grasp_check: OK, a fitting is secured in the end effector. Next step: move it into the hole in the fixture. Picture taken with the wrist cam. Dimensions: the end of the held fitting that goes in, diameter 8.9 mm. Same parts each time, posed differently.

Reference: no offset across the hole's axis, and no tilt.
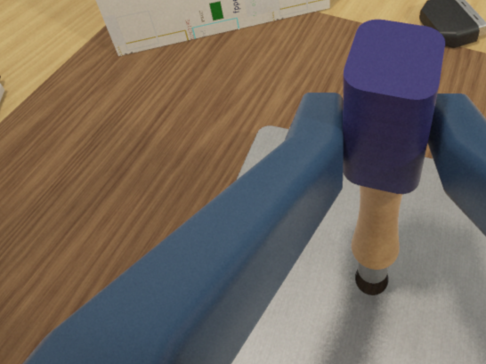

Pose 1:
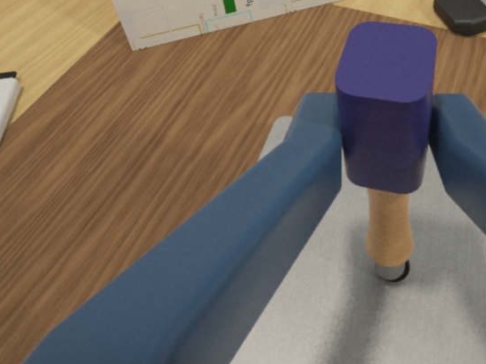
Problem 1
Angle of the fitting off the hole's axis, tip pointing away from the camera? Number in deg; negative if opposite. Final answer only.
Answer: 1

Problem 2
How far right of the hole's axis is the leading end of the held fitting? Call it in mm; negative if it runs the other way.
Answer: -1.0

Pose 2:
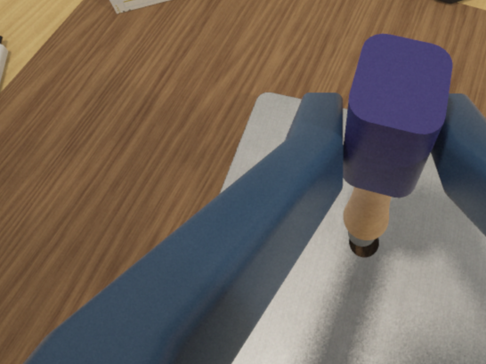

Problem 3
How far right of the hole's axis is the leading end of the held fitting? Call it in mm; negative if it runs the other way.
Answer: -1.1

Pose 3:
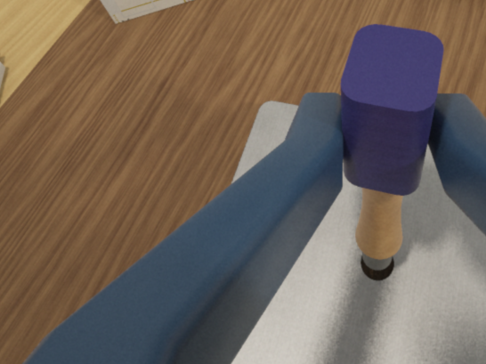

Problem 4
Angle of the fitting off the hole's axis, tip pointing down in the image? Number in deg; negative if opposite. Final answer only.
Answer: 7

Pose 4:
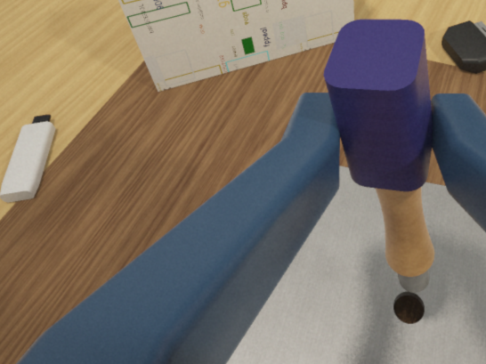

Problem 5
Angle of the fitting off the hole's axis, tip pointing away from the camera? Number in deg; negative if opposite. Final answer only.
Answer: -1

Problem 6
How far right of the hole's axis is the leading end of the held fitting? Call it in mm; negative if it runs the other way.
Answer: 0.4

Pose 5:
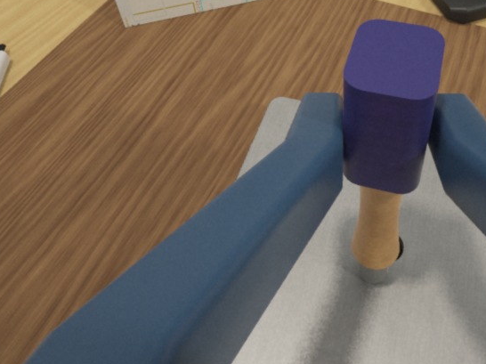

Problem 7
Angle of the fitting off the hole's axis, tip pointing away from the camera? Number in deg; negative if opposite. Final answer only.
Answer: -1

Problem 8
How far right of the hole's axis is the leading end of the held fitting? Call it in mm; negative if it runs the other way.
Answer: -2.9

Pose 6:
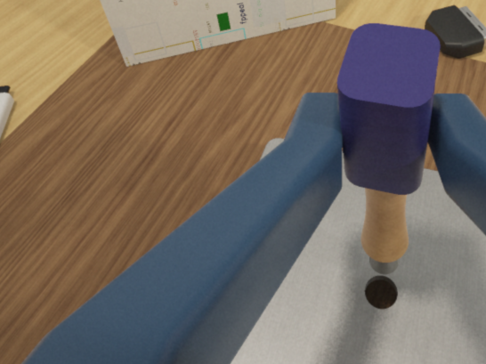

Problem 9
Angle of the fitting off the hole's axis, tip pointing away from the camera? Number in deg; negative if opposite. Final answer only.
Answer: 3

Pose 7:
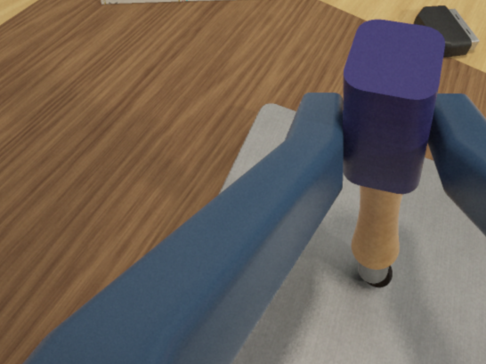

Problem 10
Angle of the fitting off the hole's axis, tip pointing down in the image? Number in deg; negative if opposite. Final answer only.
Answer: 0

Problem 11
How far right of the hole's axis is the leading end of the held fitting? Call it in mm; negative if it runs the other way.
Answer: -2.1
